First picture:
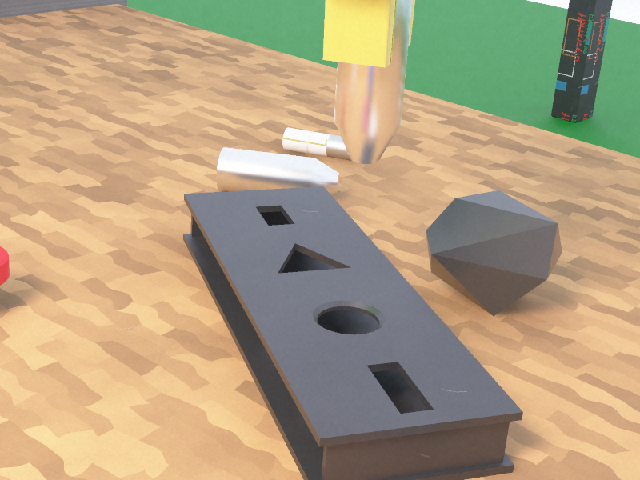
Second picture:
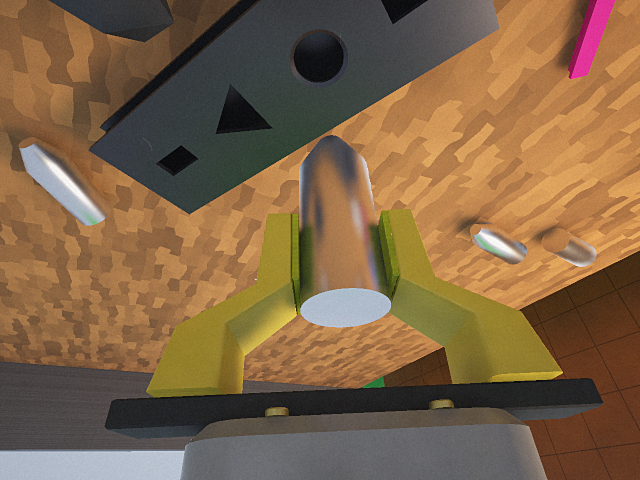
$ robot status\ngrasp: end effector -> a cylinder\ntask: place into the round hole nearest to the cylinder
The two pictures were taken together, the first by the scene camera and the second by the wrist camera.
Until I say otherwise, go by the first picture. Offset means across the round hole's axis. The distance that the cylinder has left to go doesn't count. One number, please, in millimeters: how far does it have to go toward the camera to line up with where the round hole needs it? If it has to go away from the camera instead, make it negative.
-1 mm
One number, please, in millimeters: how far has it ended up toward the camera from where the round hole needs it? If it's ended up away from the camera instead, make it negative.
+1 mm
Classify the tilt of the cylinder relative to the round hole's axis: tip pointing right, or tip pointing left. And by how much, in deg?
0°
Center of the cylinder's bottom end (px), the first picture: (364, 159)
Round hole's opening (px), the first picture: (348, 317)
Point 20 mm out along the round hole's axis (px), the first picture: (352, 272)
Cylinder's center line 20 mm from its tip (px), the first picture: (368, 107)
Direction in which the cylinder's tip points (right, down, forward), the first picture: [-0.06, 0.92, 0.38]
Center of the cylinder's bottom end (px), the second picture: (330, 146)
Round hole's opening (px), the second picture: (318, 60)
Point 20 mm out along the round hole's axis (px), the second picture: (321, 82)
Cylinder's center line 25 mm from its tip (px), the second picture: (335, 194)
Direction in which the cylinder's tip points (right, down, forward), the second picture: [-0.04, -0.81, 0.58]
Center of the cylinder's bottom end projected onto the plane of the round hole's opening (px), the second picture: (320, 58)
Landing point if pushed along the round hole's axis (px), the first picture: (350, 318)
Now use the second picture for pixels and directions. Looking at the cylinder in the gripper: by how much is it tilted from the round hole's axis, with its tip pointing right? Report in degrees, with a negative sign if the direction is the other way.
1
